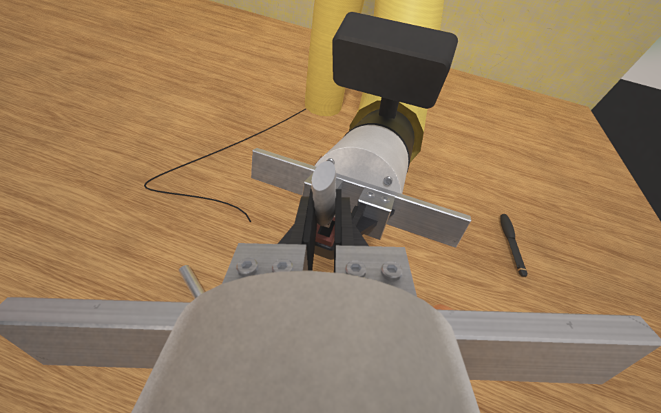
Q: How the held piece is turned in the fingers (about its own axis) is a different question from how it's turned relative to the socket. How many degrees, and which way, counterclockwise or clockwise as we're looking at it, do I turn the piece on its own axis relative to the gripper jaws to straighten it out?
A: 18 degrees counterclockwise

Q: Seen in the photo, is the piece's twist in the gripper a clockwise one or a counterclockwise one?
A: It's a clockwise twist.
